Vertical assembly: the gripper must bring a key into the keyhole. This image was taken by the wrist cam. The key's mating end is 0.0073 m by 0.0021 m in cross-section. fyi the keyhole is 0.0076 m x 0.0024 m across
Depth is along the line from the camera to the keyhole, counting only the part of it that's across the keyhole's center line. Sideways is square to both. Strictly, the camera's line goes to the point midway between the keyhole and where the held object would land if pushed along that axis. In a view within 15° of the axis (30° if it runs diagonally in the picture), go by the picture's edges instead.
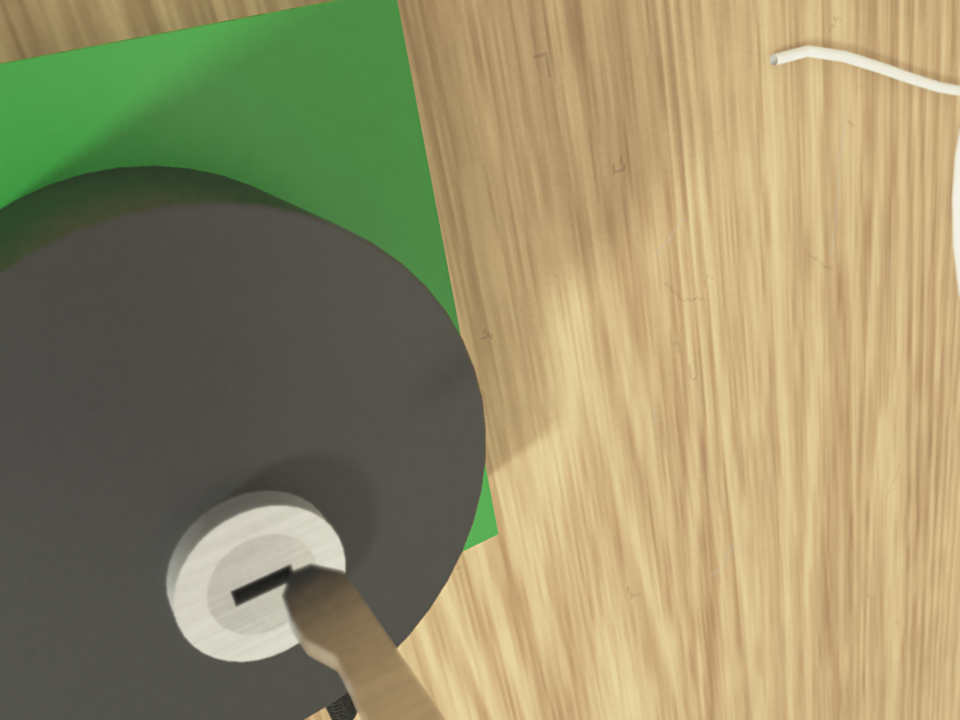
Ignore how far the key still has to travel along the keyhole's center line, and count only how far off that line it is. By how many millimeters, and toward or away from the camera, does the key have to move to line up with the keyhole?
5 mm away from the camera.

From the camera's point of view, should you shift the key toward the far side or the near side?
The far side

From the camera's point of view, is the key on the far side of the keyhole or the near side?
The near side

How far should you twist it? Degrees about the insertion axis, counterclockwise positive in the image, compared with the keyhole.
+5

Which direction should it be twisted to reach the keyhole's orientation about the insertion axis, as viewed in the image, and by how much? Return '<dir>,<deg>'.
counterclockwise,5

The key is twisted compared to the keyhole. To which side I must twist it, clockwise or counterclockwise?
Counterclockwise

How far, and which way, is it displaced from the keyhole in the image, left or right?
4 mm right

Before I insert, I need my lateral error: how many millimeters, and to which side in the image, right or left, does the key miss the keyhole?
4 mm, right

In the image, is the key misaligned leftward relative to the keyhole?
No

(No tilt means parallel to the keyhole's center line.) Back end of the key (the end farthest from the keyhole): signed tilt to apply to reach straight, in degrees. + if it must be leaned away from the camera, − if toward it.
-7°
